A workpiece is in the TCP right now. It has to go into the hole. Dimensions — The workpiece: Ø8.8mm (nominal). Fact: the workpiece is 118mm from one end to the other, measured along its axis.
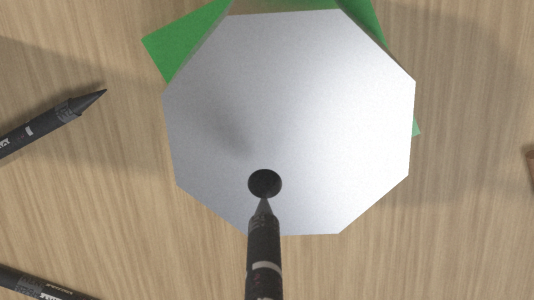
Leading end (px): (263, 194)
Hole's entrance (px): (264, 184)
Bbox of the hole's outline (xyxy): [247, 168, 282, 198]
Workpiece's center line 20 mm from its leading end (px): (263, 231)
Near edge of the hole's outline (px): (265, 168)
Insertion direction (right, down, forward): [0.03, -0.45, 0.89]
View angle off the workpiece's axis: 30 degrees
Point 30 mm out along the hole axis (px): (262, 238)
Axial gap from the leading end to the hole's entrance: 12.2 mm
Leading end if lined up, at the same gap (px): (263, 203)
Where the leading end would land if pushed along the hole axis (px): (264, 175)
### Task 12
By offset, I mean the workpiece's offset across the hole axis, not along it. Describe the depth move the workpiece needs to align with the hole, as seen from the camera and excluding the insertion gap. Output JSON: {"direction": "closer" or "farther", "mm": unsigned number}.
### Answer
{"direction": "farther", "mm": 3.2}
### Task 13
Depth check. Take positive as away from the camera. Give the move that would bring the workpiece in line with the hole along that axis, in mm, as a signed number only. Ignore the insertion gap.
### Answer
+3.2
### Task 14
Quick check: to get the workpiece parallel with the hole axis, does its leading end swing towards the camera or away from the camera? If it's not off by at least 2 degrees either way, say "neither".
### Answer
neither
